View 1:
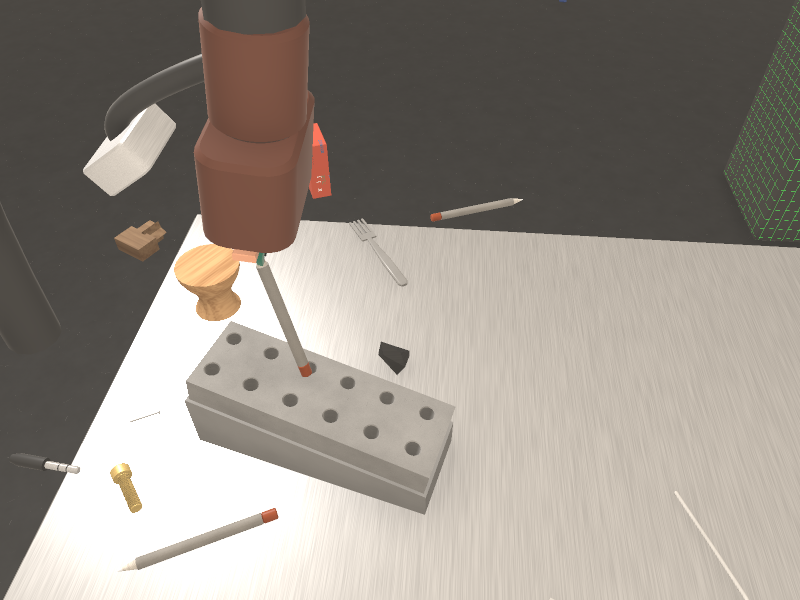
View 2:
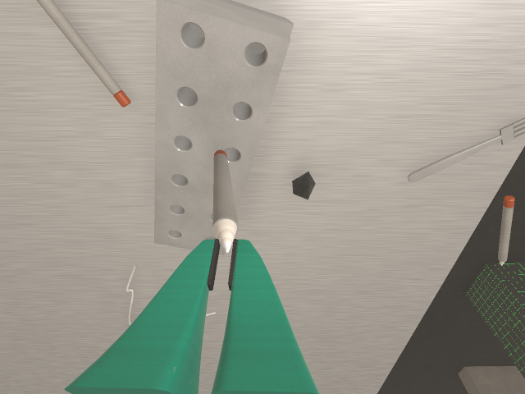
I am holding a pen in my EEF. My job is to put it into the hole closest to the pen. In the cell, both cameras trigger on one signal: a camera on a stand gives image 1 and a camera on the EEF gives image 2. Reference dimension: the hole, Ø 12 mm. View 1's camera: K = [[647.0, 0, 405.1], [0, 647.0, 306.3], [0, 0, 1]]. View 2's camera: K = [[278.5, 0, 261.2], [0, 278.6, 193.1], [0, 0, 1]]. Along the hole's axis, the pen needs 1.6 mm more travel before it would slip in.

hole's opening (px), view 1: [309, 367]
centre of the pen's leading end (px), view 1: [307, 374]
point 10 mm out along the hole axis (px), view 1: [309, 360]
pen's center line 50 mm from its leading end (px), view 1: [287, 327]
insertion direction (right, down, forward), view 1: [-0.14, 0.66, 0.74]
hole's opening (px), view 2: [231, 155]
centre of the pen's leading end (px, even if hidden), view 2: [220, 155]
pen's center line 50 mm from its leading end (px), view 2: [222, 177]
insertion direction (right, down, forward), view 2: [0.02, -0.68, 0.73]
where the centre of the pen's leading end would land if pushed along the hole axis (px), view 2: [220, 154]
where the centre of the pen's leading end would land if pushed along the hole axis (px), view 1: [307, 375]
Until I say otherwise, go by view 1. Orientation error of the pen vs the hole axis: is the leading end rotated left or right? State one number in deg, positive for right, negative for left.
19.4
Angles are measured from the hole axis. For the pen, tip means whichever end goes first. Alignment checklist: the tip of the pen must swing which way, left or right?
left
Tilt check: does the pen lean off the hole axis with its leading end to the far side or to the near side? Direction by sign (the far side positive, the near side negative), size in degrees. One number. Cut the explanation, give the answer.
-13.9
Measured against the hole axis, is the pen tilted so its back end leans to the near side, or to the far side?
far side
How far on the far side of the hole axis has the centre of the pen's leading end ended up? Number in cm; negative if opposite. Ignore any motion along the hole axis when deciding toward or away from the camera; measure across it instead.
-0.8
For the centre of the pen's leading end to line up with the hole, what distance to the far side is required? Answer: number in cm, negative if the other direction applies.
0.8
